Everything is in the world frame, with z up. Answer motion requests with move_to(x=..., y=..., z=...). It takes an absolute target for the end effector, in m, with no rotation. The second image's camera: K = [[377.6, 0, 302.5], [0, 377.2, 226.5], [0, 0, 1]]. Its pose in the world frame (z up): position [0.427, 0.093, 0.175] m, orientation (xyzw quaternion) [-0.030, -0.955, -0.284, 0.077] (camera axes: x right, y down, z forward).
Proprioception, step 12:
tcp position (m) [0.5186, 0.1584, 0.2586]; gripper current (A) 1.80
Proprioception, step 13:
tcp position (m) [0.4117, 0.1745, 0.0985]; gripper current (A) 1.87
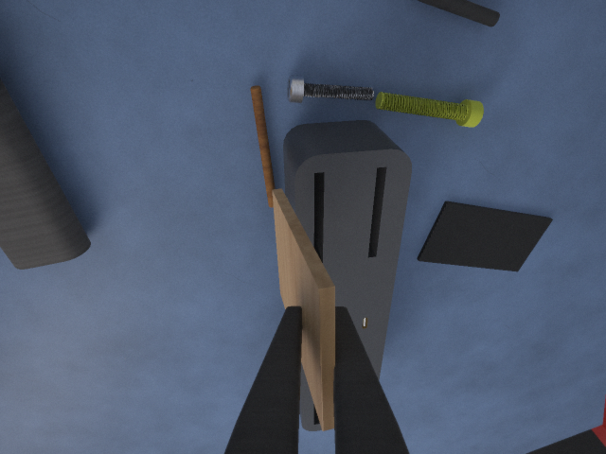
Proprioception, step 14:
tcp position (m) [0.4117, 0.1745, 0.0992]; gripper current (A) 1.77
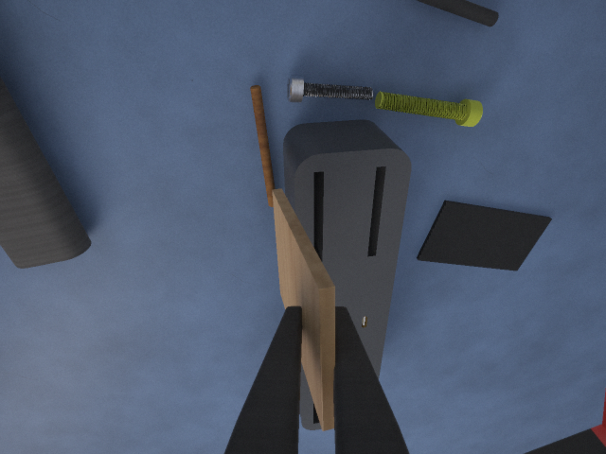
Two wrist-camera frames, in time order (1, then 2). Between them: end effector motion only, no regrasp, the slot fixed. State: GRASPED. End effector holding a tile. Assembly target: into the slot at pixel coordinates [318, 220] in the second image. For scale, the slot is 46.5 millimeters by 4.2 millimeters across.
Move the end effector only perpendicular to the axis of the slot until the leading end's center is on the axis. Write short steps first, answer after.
Now at [0.4117, 0.1745, 0.0992]
Move by [-0.0184, 0.0013, 0.0000]
x: 0.4117 - 0.0184 = 0.3933
y: 0.1745 + 0.0013 = 0.1758
z: 0.0992 + 0.0000 = 0.0992
Final answer: move_to(x=0.3933, y=0.1758, z=0.0992)
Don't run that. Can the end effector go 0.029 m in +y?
move_to(x=0.4117, y=0.2035, z=0.0992)
